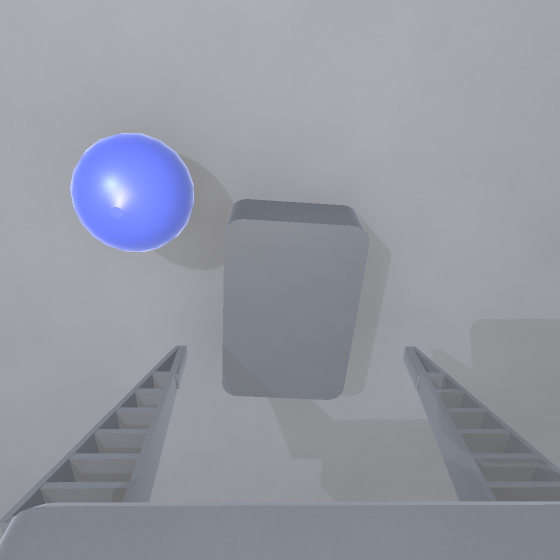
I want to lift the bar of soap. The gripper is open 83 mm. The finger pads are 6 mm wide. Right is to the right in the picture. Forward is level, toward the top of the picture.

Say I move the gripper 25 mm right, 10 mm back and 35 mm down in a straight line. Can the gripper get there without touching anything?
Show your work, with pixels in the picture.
Path of the gripper's tip: (296, 352) to (345, 325)
Height above the table: 46 mm to 11 mm
After 26 mm, a finger hits the bar of soap at (229, 340).
Answer: No.
